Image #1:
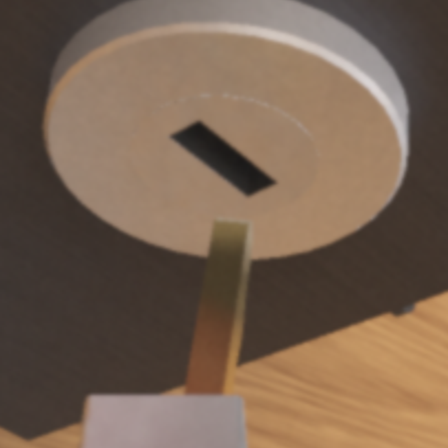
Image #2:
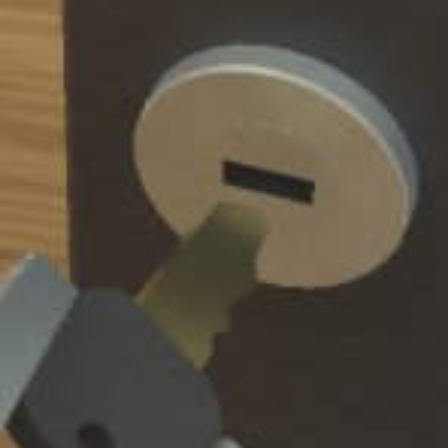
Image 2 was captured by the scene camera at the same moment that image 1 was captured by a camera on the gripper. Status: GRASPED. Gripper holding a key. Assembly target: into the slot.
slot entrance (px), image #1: (224, 159)
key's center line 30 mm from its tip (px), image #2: (104, 421)
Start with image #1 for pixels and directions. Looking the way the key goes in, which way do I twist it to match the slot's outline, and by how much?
Counterclockwise, 40.6°
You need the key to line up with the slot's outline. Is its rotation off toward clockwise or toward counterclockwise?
It's off toward clockwise.
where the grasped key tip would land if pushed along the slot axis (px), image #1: (242, 159)
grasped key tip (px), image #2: (254, 220)
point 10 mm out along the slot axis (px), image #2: (234, 251)
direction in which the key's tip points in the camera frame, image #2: [0.48, -0.58, 0.66]
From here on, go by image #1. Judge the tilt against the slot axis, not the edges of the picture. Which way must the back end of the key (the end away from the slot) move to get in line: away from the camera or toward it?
Away from the camera
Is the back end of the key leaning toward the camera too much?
Yes
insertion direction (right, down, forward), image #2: [0.36, -0.65, 0.67]
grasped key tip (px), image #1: (236, 231)
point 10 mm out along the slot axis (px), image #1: (214, 270)
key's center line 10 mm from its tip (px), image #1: (219, 337)
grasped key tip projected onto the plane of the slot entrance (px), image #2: (276, 175)
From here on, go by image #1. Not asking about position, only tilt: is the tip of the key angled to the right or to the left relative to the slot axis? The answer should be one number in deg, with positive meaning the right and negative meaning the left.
+3.0
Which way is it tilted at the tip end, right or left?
right
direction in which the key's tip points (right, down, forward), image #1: [0.11, -0.85, 0.51]
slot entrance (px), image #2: (268, 182)
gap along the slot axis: 6.6 mm
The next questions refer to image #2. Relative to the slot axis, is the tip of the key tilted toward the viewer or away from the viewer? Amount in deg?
away, 0.8 deg
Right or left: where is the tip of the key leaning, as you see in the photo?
right
